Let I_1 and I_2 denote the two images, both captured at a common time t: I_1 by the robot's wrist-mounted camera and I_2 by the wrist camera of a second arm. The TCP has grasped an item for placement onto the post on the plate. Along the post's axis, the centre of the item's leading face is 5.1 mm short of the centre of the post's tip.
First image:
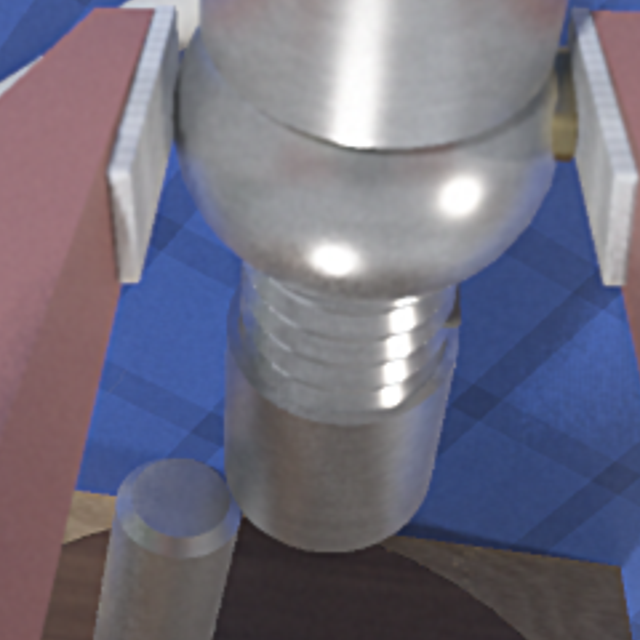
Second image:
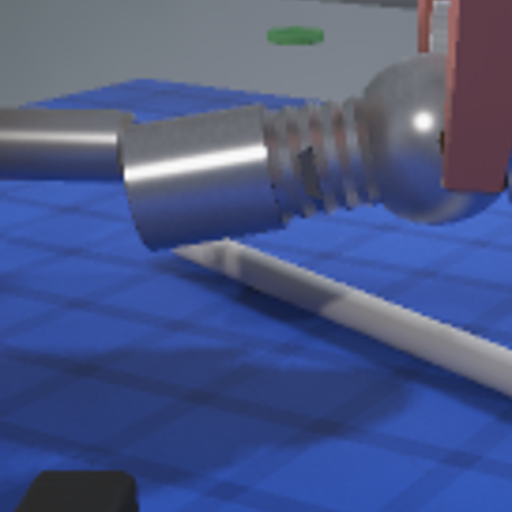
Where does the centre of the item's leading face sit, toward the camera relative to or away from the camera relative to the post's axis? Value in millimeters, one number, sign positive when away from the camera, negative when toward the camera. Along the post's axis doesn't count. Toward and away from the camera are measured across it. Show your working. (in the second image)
The second image: leading end at x=140, y=189, post at x=136, y=147
The first image: leading end at x=328, y=457, post at x=181, y=496
Let g be the gap along the axis, d the offset away from the second image's camera, and s the offset downward in the second image
s ≈ 7.8 mm
In the second image it looks 0.8 mm out along the axis: 0.96 g + 0.29 d = 0.8
In the first image it looks 15.3 mm across the axis (right is positive): -0.98 d + 0.2 s = 15.3
Solving: g = 5.1 mm, d = -14.0 mm
Final answer: -14.0
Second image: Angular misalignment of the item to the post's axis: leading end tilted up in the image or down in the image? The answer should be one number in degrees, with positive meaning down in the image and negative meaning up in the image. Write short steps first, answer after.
Leading end at x=140, y=189
50 mm back along its center line: x=411, y=143
If it were straight, that would be at x=414, y=196
The difference has a component of 53.3 px up in the image
At about 5.45 px/mm, that's 53.3 / 5.45 = 9.8 mm
Its tail end leans asin(9.8 / 50) = 11° that way, so its leading end points down in the image
Final answer: 11
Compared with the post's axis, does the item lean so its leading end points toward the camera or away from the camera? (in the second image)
toward
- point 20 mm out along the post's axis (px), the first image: x=206, y=370
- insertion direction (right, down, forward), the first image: [-0.21, 0.80, 0.56]
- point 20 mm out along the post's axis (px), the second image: x=239, y=149
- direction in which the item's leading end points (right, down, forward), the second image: [-0.98, 0.17, -0.06]
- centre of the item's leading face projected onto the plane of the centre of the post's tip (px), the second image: x=112, y=188
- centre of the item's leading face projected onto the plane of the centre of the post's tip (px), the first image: x=319, y=487
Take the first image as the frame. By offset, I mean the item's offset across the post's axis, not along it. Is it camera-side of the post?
No.
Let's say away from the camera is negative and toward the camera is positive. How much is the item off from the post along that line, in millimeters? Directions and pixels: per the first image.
-5.8 mm
